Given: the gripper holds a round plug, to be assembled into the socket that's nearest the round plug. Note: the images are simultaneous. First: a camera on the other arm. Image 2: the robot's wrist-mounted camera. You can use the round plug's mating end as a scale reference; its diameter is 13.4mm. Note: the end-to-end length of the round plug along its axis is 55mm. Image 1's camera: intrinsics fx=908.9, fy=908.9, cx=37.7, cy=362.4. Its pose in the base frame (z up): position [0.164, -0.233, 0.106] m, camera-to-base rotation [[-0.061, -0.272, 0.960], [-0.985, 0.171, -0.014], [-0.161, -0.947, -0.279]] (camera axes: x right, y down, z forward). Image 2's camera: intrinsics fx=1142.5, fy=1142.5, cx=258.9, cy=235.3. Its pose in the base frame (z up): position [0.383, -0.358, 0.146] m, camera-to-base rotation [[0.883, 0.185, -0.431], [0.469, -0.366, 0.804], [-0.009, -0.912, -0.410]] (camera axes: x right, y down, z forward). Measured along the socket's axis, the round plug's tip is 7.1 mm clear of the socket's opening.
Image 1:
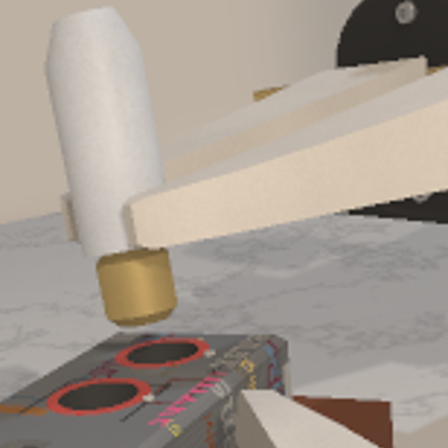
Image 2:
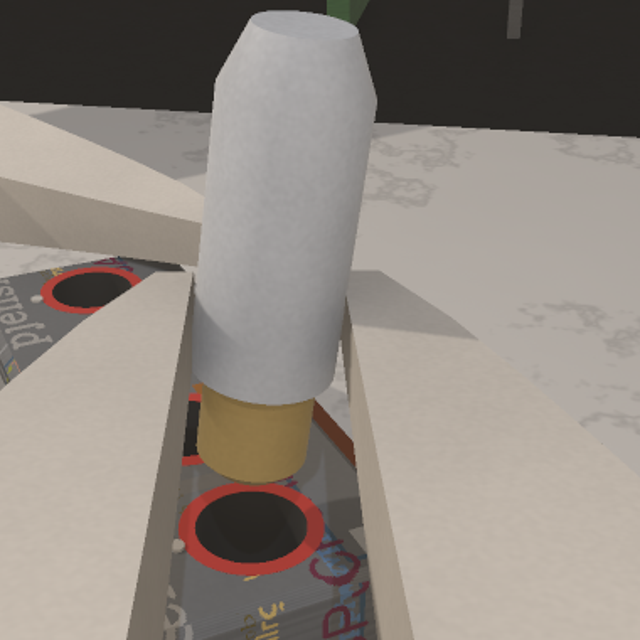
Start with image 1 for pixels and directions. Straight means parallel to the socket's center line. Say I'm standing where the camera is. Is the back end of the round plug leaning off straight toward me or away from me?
Away
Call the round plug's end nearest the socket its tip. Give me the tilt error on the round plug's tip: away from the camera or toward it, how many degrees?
Toward the camera, 6°
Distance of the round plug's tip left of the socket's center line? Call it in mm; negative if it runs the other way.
2.6
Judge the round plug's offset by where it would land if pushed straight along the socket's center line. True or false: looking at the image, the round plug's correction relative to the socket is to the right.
True
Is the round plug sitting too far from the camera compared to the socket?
No
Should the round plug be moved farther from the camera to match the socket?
Yes
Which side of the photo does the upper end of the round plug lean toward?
The left.
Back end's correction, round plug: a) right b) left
a
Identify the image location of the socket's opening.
(162,352)
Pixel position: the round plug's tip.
(144,321)
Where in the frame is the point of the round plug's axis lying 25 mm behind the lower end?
(117,186)
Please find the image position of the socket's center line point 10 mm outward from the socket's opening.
(155,301)
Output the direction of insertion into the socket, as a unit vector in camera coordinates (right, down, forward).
[0.16, 0.95, 0.28]
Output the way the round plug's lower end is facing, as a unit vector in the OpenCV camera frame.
[0.21, 0.96, 0.18]
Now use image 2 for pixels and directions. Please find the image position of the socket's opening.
(251,525)
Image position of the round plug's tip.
(249,461)
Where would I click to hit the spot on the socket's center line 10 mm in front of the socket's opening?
(250,457)
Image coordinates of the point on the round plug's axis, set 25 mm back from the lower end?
(272,280)
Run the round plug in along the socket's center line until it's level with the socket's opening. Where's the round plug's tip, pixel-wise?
(250,508)
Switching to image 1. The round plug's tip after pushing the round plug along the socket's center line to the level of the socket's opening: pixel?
(148,357)
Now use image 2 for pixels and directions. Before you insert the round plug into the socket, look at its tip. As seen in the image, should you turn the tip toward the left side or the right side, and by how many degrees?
The right side, 7 degrees
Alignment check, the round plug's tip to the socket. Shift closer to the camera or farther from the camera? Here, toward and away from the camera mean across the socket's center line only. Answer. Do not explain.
Closer
